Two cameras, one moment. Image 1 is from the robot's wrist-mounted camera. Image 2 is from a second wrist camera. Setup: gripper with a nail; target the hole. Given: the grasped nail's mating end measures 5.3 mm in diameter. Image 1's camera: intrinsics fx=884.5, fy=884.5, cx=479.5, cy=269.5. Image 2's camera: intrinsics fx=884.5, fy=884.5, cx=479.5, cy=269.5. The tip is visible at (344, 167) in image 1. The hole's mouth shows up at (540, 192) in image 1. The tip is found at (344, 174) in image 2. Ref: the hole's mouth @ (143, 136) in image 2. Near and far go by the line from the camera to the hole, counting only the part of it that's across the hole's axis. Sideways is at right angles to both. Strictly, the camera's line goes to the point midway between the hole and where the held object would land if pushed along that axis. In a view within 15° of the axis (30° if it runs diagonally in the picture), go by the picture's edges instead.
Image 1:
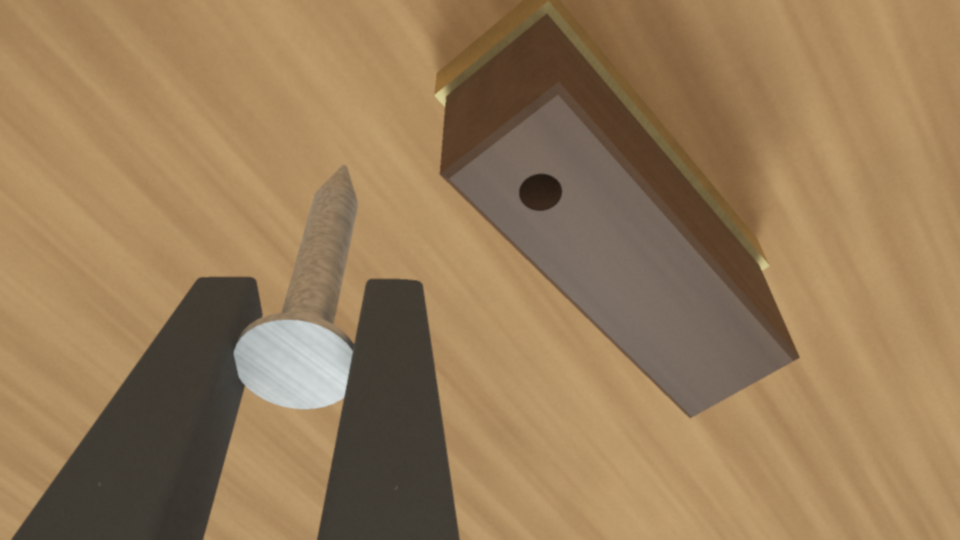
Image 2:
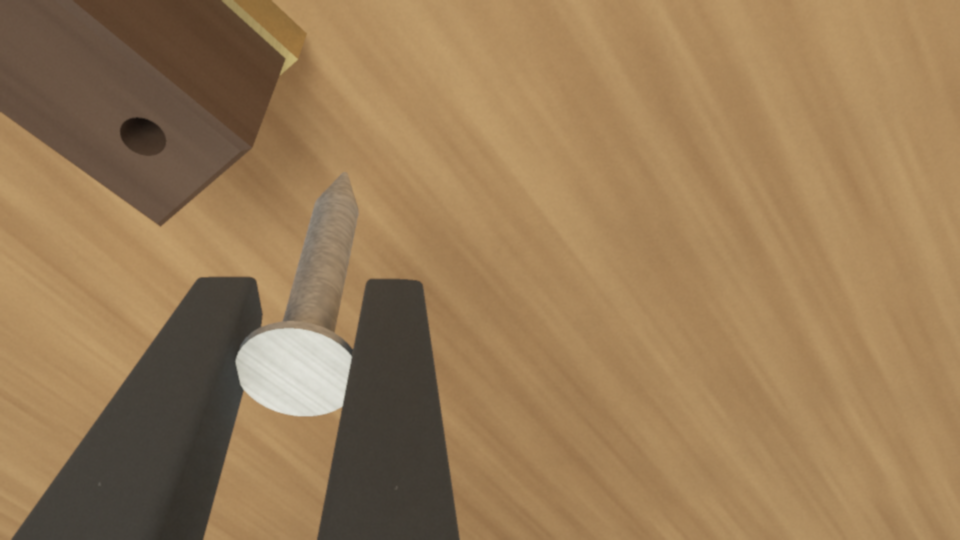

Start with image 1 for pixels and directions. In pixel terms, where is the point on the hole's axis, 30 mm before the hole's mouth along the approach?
(556, 345)

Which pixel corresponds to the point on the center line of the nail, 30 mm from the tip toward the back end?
(304, 330)

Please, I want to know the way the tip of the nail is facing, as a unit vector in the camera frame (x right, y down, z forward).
[0.01, -0.62, 0.78]

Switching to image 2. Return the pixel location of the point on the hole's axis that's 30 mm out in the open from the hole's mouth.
(50, 303)

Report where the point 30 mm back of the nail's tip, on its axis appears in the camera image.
(306, 338)

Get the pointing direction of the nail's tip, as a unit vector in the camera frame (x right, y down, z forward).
[0.01, -0.62, 0.78]

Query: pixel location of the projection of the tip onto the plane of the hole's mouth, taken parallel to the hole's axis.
(346, 168)

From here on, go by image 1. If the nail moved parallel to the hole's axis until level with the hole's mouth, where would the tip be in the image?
(345, 161)

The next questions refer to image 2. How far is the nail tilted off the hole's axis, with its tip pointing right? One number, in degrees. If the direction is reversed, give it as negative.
1

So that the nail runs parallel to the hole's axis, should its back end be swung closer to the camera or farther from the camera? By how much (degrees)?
farther, 2 deg

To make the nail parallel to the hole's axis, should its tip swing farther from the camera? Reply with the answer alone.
no

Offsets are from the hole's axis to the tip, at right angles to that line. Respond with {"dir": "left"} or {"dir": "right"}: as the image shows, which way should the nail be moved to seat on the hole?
{"dir": "left"}

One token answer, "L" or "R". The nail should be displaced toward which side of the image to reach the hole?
L

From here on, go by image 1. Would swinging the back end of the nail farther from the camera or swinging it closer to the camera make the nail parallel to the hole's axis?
closer

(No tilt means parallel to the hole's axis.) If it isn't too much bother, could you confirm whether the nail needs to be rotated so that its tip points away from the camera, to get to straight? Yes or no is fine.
Yes

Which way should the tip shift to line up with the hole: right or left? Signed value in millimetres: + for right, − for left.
24.9

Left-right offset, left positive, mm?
24.9 mm

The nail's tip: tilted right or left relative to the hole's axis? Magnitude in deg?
0 deg
